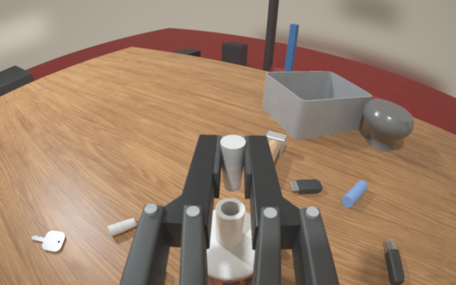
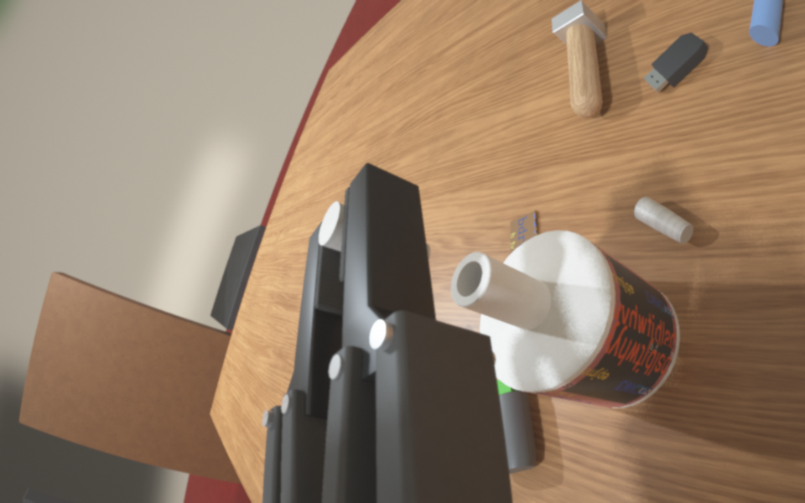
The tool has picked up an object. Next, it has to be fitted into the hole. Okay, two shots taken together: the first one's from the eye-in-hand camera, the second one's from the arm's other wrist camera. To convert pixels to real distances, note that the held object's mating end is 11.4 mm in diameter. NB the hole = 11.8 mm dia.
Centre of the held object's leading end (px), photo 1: (232, 185)
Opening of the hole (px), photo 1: (230, 208)
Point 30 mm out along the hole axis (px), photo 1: (233, 171)
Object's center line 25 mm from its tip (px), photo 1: (232, 149)
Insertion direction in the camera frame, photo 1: [-0.04, 0.83, 0.56]
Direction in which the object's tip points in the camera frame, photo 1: [0.00, 0.82, 0.57]
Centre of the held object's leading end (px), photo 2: (420, 258)
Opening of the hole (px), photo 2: (469, 278)
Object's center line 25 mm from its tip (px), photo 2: (344, 228)
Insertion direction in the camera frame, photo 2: [0.81, 0.34, 0.48]
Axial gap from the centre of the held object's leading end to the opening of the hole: 19.3 mm
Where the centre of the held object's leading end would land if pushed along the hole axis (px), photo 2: (469, 278)
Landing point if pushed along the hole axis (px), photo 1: (230, 208)
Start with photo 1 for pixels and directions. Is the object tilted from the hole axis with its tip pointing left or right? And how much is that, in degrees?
Right, 2 deg
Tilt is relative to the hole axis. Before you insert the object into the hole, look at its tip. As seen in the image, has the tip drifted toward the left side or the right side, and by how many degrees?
The right side, 2 degrees
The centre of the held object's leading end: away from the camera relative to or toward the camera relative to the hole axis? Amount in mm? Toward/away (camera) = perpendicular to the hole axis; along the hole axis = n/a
0.0 mm
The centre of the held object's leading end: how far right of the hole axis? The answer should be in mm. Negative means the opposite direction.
0.0
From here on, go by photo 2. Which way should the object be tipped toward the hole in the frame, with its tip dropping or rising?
dropping
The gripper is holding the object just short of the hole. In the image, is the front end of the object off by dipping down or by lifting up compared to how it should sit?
up
